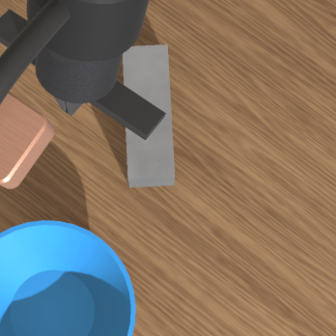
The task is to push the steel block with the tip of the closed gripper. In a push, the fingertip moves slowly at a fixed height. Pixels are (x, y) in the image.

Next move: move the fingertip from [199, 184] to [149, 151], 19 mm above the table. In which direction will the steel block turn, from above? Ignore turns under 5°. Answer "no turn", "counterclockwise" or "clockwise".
clockwise
